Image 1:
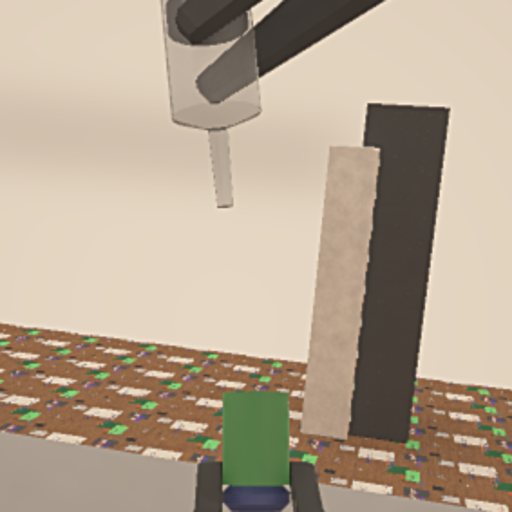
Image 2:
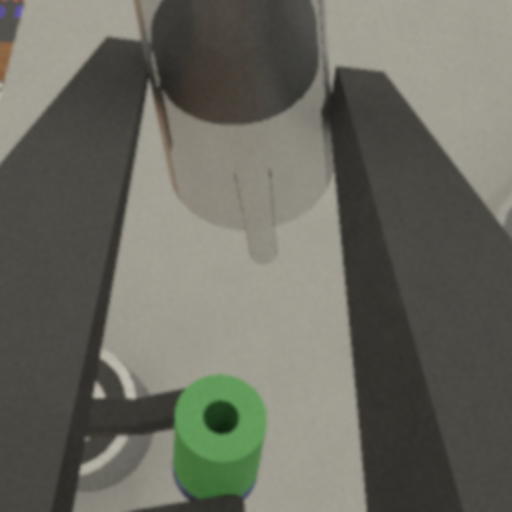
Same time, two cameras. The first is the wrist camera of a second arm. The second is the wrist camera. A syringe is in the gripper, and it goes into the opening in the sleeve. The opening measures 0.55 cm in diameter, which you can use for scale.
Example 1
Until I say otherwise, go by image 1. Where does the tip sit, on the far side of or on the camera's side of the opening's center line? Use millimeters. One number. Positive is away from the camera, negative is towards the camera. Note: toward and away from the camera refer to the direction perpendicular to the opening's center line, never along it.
3.8

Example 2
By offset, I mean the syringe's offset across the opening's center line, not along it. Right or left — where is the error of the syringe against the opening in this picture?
Left

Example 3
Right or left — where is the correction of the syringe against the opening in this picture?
Right

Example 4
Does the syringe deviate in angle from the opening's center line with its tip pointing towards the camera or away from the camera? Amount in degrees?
8° away
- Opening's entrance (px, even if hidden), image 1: (255, 393)
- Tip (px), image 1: (225, 206)
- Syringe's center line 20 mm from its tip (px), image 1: (216, 118)
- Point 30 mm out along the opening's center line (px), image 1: (254, 254)
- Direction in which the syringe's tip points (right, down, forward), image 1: [0.10, 1.00, -0.02]
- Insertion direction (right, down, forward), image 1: [0.00, 0.99, -0.16]
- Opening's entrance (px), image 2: (221, 417)
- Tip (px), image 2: (263, 252)
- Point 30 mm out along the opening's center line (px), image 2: (230, 334)
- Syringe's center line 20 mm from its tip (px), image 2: (251, 164)
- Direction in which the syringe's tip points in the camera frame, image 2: [0.17, 0.62, 0.76]
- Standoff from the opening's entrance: 41.8 mm
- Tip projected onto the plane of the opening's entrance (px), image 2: (245, 378)
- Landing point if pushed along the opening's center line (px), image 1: (225, 394)
